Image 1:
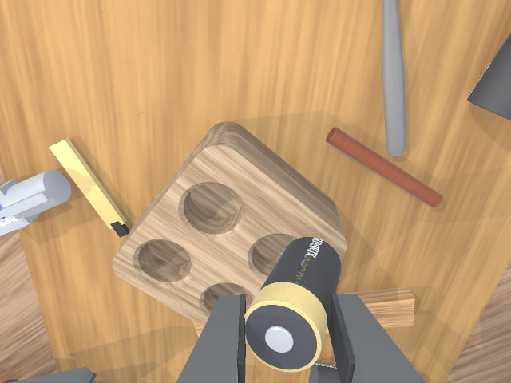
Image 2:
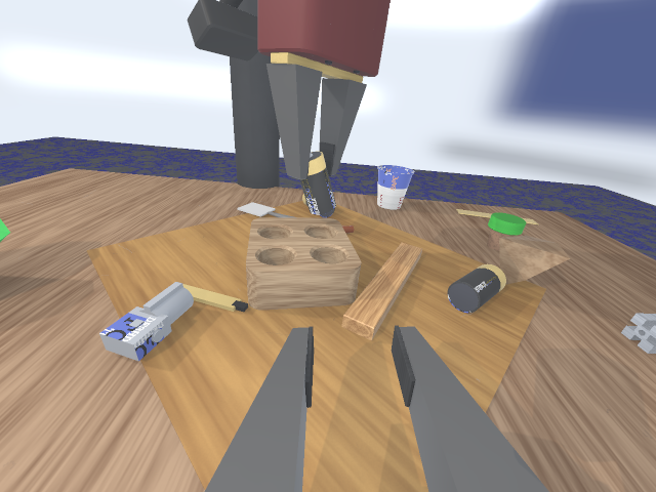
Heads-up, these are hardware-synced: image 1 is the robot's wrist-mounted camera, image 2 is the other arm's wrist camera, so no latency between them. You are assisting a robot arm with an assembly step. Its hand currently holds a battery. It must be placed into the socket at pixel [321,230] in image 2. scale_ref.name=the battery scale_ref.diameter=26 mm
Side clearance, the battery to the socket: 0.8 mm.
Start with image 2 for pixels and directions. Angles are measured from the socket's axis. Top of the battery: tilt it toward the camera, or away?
Away

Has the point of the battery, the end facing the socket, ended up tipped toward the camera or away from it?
Away from it

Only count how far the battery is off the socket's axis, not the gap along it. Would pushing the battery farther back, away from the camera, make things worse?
Yes

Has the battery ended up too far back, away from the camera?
Yes

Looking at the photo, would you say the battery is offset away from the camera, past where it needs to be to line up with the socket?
Yes

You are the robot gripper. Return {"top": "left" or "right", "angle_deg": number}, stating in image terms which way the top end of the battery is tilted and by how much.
{"top": "left", "angle_deg": 19}

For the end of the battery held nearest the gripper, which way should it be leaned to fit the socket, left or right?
right

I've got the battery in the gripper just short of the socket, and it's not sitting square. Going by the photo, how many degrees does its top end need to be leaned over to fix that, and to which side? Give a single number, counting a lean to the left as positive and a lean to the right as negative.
-19°
